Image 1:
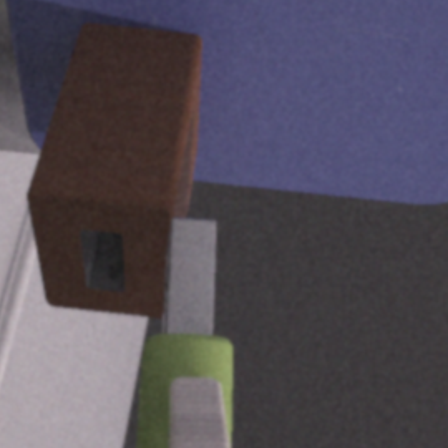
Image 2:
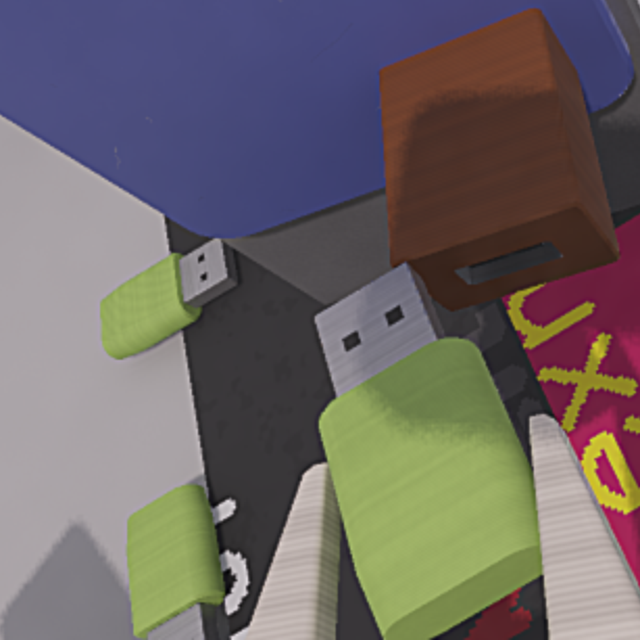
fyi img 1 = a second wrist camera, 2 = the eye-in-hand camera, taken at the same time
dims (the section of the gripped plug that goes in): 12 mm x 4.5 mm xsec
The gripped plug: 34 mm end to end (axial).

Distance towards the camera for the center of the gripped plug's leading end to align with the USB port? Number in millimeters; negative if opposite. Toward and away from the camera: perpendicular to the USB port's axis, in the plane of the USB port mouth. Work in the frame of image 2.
-4.4

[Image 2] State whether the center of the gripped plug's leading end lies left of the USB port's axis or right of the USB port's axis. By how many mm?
left, 16.5 mm

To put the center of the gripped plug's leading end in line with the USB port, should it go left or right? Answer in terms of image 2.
right

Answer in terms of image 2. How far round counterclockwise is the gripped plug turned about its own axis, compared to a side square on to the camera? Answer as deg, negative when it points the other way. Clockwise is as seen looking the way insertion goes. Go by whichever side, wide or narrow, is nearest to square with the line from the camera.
+17

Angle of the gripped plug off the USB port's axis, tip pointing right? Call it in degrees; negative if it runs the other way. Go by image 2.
-14

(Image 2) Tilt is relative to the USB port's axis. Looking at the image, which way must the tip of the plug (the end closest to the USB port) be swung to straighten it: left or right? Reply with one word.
right

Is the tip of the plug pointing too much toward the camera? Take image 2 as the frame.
No

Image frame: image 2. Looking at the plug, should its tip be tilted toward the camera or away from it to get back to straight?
toward
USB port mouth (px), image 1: (103, 262)
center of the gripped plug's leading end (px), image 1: (189, 236)
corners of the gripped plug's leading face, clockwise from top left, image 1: (171, 216), (216, 219), (206, 254), (166, 252)
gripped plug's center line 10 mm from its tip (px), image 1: (185, 331)
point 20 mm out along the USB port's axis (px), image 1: (67, 419)
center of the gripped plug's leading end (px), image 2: (368, 297)
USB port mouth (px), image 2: (508, 263)
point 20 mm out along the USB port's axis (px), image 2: (533, 430)
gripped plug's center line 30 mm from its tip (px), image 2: (457, 555)
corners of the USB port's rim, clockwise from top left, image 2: (453, 270), (549, 240), (563, 256), (470, 285)
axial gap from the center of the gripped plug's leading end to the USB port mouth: 4.5 mm
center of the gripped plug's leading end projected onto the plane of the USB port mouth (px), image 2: (367, 261)
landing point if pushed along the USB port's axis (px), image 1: (194, 203)

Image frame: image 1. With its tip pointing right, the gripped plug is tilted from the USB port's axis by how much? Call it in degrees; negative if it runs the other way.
-7

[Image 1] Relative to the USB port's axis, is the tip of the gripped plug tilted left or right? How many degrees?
left, 7°
